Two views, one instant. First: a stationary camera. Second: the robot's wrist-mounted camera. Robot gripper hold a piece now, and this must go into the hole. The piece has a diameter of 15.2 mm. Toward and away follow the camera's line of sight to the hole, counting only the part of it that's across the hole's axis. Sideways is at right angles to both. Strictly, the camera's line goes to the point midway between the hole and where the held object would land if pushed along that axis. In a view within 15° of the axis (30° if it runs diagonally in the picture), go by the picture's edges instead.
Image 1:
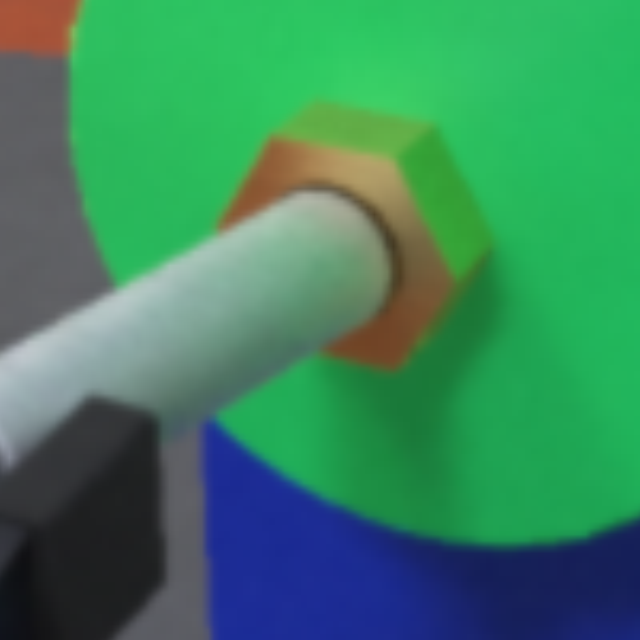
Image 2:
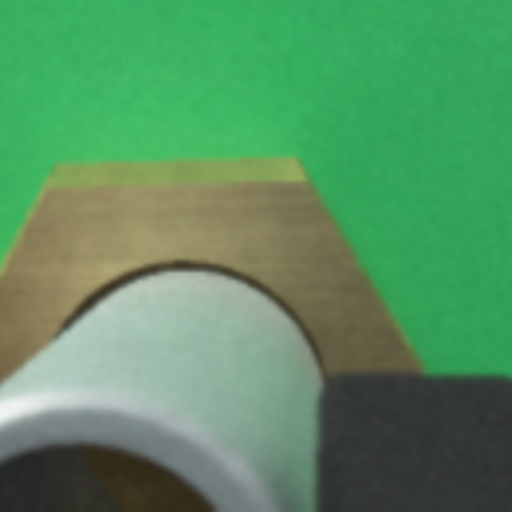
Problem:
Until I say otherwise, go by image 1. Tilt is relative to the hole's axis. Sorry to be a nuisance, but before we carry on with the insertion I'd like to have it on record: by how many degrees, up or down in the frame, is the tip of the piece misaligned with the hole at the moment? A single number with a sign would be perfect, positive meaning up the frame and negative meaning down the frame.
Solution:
-7°
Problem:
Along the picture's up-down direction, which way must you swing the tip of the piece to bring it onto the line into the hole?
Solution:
Upward
